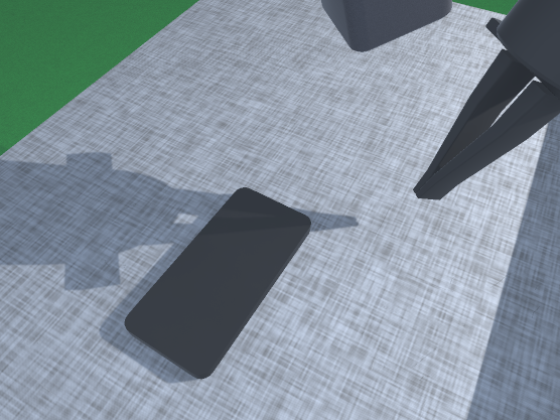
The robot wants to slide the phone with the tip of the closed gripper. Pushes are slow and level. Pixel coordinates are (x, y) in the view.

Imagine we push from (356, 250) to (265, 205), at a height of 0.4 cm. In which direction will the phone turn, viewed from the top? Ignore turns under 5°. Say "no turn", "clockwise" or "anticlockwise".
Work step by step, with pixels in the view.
In the view, it goes mostly left.
The center of mass is at (225, 270).
The push's line passes above the center of mass.
Pushing left, above the center of mass, turns it counterclockwise.
Answer: anticlockwise
